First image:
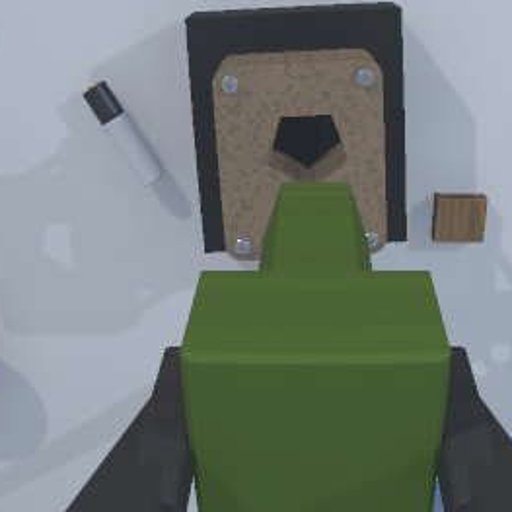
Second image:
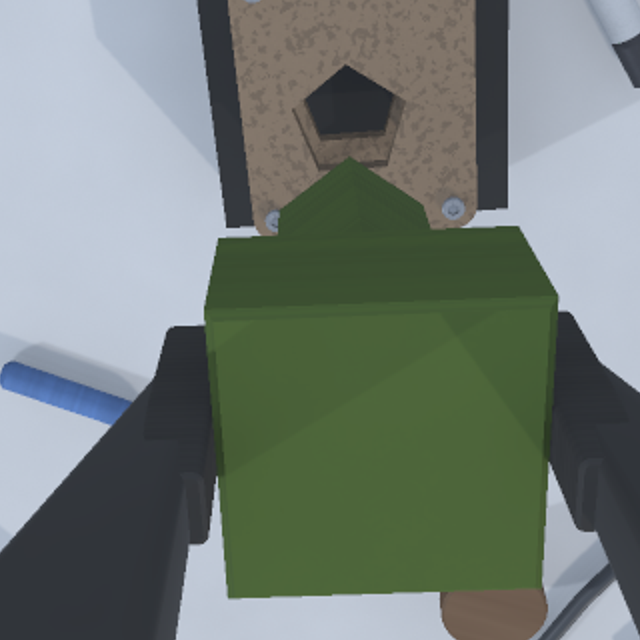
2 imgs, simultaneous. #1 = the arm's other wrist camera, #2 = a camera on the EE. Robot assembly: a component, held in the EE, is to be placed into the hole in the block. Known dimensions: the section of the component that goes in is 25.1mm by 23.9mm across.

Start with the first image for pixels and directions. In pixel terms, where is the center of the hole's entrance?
(307, 149)
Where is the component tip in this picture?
(315, 221)
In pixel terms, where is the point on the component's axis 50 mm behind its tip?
(315, 339)
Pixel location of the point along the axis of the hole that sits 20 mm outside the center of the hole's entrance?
(309, 167)
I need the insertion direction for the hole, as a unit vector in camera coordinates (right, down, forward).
[-0.04, -0.21, 0.98]
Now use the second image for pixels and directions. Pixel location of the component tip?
(351, 227)
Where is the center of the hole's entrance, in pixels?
(349, 123)
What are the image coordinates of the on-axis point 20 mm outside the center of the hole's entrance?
(350, 153)
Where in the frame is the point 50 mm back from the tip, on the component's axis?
(366, 342)
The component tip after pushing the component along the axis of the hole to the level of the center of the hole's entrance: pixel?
(348, 118)
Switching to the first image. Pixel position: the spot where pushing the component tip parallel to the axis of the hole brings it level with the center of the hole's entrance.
(308, 153)
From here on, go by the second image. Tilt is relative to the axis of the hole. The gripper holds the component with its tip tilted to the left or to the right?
The tip is tilted to the left.
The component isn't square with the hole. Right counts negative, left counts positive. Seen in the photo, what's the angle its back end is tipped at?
-2°
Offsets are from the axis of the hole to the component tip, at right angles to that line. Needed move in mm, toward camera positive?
-1 mm
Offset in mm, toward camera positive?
1 mm
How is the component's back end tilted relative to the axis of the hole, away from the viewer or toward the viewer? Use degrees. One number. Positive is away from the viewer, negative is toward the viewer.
-5
